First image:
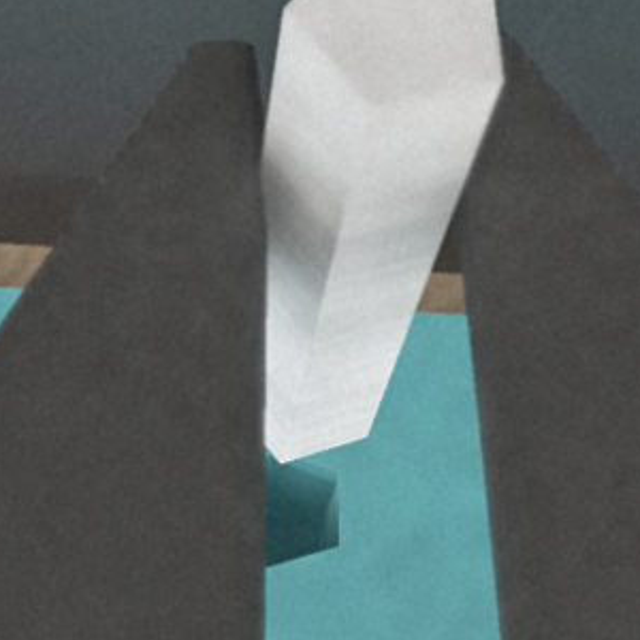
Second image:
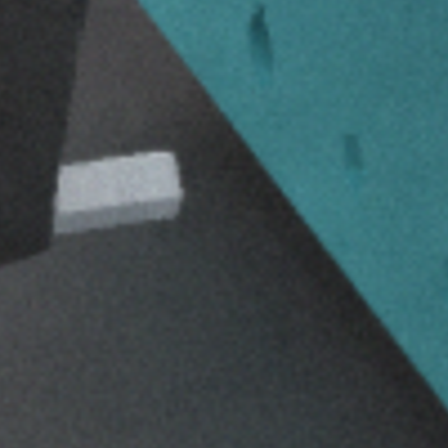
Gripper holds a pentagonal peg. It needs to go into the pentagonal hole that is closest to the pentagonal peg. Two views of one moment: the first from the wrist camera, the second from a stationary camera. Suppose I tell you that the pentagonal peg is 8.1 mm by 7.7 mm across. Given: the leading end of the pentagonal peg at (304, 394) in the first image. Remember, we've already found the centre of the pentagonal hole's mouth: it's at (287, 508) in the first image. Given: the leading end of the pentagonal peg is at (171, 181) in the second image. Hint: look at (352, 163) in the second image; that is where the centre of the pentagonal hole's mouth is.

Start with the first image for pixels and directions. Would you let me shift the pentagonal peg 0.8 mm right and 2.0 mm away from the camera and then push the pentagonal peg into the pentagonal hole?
No. Roll the pentagonal peg 2° clockwise, as seen from its tail end. Then make that move, and guide it straight in.
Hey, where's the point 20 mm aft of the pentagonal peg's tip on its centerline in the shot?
(353, 208)
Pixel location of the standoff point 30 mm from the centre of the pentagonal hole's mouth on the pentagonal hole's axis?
(339, 318)
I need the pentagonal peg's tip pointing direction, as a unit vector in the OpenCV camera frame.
[-0.25, 0.53, 0.81]
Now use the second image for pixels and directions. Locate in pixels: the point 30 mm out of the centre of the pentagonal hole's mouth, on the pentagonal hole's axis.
(120, 197)
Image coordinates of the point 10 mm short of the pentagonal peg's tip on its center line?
(91, 193)
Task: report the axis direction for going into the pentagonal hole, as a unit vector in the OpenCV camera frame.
[0.93, -0.13, 0.34]
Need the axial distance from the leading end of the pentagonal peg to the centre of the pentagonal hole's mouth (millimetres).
23.9
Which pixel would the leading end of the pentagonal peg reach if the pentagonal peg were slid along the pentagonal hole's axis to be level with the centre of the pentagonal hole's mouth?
(356, 154)
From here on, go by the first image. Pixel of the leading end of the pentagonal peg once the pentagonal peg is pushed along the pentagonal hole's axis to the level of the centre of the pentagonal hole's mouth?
(269, 532)
